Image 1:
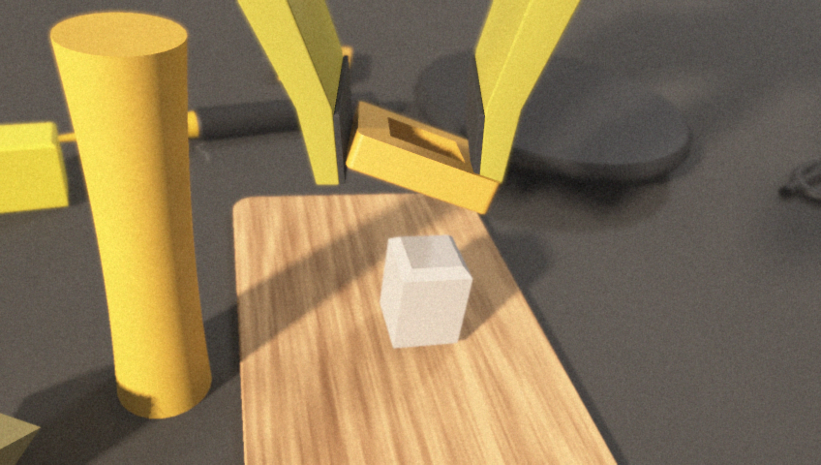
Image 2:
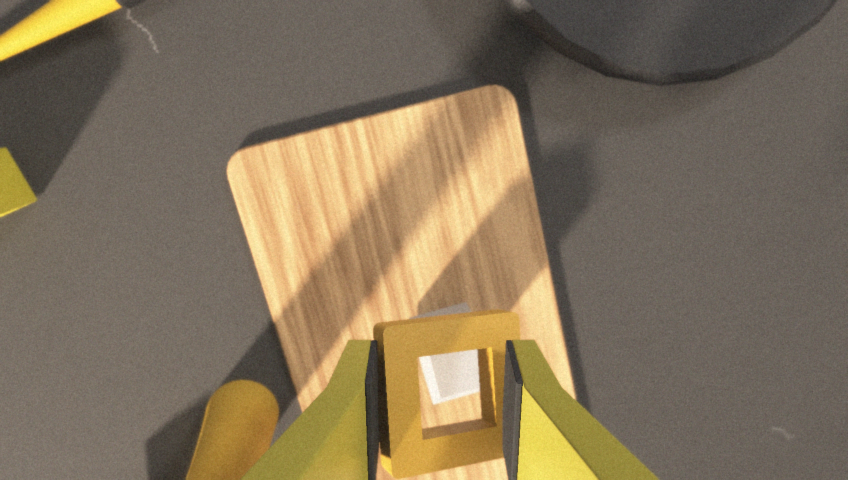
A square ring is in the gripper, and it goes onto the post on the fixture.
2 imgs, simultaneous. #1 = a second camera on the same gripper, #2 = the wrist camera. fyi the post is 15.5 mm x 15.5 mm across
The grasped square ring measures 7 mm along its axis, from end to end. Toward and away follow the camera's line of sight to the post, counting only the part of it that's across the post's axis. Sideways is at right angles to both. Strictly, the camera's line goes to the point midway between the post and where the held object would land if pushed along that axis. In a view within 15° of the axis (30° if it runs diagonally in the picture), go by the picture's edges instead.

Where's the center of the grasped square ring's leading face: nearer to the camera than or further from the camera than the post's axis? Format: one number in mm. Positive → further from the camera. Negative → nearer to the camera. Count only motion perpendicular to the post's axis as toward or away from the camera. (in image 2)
-7

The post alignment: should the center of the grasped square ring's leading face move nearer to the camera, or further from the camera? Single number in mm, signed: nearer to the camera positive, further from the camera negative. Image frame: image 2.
-7
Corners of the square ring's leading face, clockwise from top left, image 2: [371, 322], [502, 308], [510, 443], [381, 469]
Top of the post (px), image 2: [458, 370]
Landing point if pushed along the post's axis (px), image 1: [402, 236]
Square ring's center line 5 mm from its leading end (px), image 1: [421, 147]
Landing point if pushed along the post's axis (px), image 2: [432, 353]
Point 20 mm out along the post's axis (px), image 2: [476, 410]
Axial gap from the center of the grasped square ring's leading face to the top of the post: 17 mm
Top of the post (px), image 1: [430, 251]
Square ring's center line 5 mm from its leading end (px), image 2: [453, 390]
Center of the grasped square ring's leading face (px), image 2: [444, 385]

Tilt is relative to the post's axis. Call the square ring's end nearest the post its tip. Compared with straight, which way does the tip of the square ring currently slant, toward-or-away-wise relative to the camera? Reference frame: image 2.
Away from the camera
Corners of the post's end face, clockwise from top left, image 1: [399, 236], [448, 234], [463, 266], [412, 268]

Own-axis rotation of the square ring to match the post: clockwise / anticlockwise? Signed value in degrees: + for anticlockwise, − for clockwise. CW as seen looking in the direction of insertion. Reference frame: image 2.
13
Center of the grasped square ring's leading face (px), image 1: [412, 169]

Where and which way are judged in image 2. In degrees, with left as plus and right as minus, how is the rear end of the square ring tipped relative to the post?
-18°
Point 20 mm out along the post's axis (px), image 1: [445, 173]

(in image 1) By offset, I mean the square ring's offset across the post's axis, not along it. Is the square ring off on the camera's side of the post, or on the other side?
the other side

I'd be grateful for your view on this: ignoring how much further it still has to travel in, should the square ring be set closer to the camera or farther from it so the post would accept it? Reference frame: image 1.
closer
